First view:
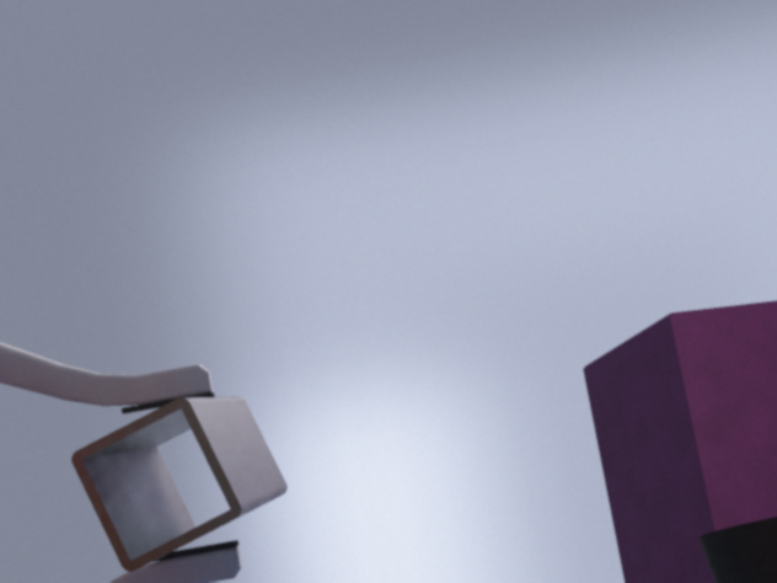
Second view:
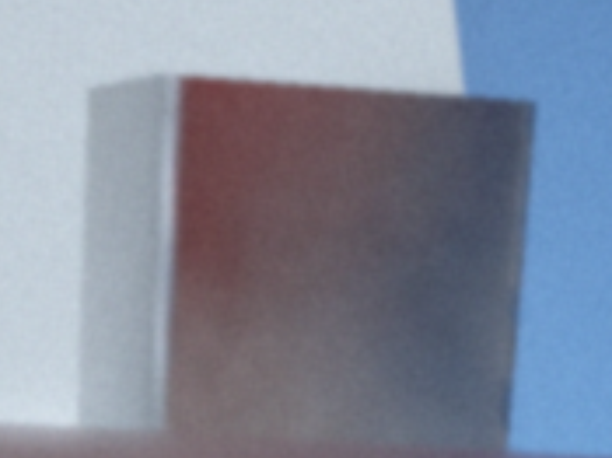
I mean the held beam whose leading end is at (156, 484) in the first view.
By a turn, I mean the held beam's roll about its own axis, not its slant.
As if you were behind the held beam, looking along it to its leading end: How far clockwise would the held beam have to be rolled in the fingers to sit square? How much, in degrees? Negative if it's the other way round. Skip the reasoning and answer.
-17
